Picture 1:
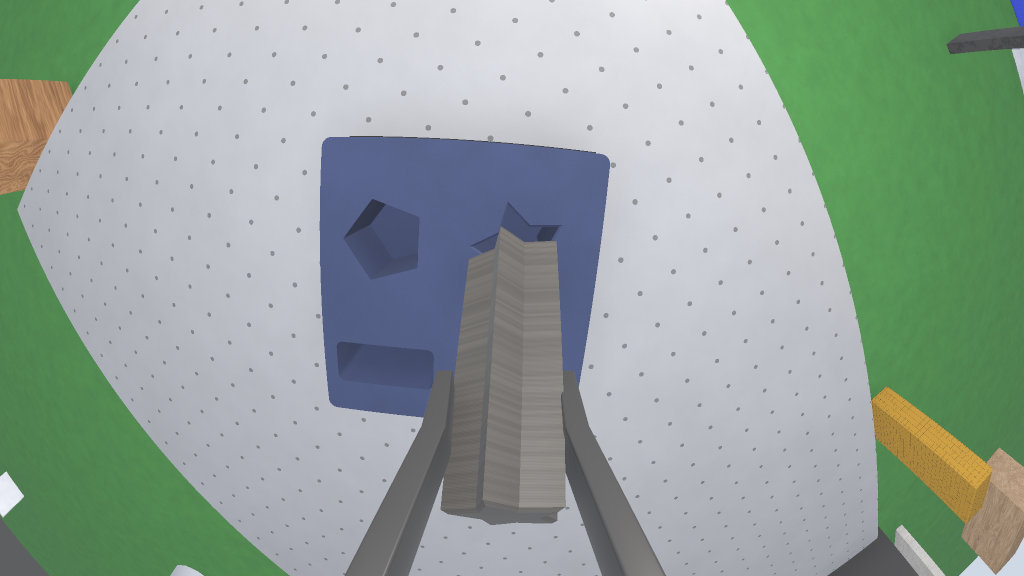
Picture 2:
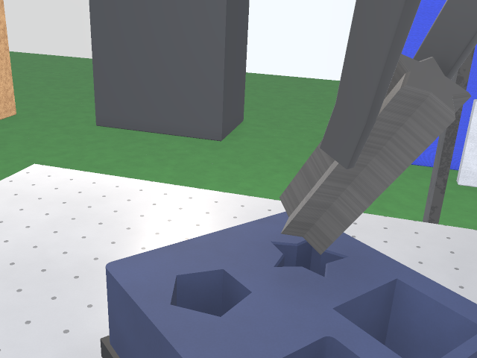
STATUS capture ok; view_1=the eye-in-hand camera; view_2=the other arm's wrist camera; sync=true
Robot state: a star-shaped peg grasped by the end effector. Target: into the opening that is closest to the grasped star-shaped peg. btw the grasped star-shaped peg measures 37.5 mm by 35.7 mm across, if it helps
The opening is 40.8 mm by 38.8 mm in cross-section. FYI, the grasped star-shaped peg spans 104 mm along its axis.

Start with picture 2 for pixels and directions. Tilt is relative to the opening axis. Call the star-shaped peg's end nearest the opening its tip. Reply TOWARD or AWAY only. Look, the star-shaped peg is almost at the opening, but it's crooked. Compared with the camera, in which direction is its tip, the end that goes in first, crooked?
AWAY
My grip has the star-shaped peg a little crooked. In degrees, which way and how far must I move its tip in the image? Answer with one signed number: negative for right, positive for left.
-24°
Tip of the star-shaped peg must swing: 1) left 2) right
2
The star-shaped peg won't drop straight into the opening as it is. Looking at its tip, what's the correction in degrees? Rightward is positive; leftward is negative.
+24°
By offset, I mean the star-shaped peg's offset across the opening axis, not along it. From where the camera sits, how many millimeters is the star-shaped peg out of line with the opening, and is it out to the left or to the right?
2 mm, to the left
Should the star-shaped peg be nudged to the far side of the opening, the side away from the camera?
Yes
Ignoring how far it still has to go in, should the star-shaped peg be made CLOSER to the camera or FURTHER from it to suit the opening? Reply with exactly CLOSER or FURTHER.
FURTHER
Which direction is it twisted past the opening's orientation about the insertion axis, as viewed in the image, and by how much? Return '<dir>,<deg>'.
counterclockwise,5
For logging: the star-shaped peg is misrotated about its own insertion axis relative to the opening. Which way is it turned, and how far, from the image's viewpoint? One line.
counterclockwise 5 degrees
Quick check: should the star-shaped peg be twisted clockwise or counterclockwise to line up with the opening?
clockwise
